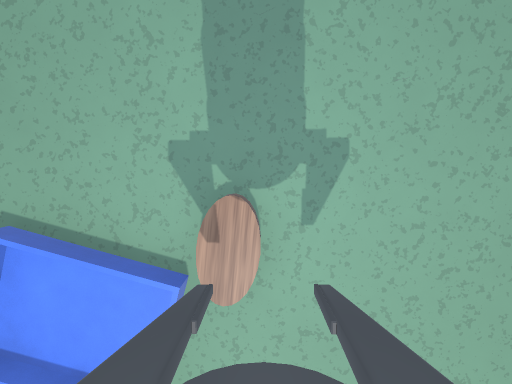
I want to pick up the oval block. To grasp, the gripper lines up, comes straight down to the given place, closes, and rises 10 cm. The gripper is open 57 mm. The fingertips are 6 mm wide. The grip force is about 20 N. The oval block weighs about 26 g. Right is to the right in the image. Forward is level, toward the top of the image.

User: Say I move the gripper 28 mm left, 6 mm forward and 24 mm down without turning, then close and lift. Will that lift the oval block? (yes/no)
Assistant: no

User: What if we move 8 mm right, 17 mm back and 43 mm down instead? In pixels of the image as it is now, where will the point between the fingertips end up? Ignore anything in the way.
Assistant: (273, 282)

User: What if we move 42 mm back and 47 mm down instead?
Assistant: (262, 311)

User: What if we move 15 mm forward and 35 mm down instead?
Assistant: (262, 243)

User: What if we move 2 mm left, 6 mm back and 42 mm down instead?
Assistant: (260, 268)
